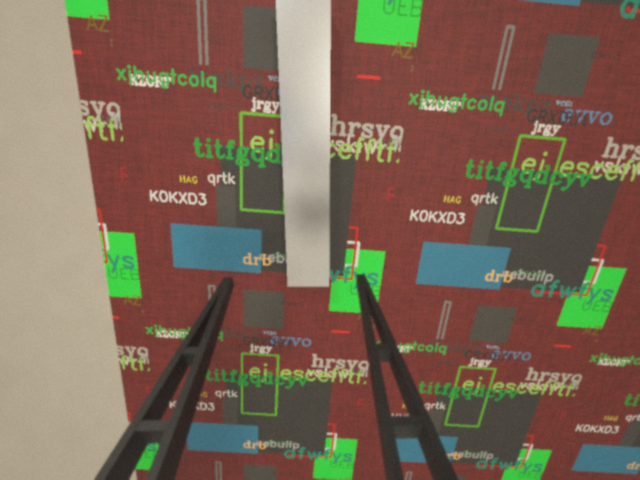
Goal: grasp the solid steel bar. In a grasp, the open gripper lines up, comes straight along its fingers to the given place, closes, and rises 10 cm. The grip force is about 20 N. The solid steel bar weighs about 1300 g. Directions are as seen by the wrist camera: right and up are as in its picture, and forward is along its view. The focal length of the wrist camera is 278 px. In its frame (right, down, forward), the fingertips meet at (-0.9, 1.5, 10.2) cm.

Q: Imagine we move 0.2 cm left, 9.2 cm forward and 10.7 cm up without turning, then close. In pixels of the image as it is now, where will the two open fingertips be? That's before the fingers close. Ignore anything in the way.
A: (271, 107) and (336, 105)

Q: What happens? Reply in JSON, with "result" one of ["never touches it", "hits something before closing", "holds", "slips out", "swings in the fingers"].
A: {"result": "never touches it"}

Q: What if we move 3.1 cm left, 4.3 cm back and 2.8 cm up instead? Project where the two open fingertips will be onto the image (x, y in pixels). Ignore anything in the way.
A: (25, 180) and (236, 175)

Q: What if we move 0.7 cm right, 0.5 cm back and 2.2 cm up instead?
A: (250, 219) and (379, 216)

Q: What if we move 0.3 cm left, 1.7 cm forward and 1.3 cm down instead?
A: (237, 305) and (343, 303)

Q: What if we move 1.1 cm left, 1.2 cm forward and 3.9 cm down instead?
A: (215, 373) and (325, 371)
